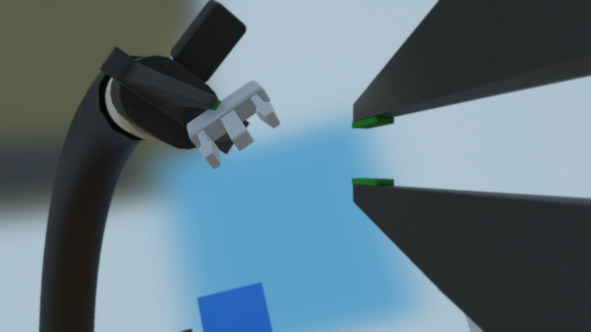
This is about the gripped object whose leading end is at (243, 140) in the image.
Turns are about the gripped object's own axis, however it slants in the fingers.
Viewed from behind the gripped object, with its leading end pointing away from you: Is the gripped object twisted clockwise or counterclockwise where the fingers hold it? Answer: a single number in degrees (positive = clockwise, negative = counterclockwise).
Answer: -18

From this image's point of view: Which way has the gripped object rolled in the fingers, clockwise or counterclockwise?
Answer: clockwise

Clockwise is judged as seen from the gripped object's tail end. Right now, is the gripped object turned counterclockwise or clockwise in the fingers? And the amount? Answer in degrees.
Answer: counterclockwise, 18°

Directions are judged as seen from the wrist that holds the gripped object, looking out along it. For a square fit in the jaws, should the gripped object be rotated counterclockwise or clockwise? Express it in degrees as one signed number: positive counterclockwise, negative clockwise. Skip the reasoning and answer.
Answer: -18

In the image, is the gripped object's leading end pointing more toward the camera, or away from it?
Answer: toward
